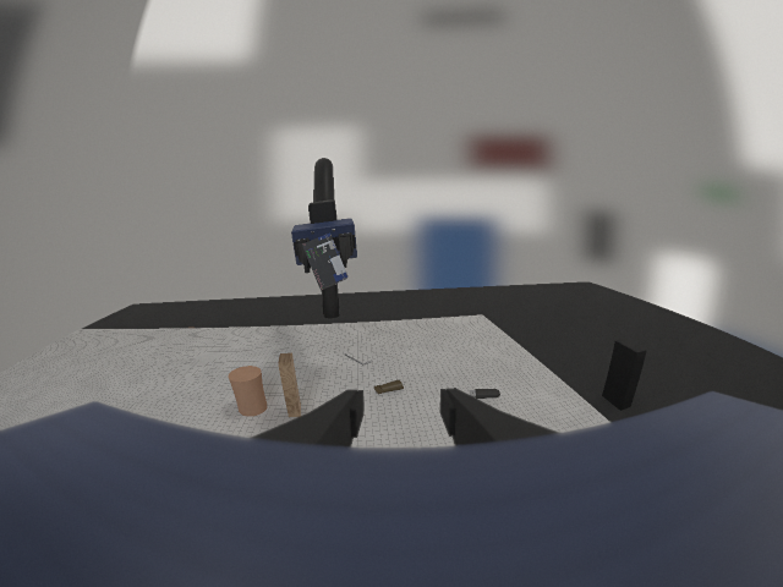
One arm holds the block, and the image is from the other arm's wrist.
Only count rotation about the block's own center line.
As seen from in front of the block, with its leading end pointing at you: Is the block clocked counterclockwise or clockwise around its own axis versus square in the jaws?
Counterclockwise
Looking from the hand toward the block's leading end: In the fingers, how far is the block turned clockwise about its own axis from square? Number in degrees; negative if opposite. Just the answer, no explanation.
15
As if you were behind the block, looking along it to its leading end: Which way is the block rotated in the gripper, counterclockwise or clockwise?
Clockwise
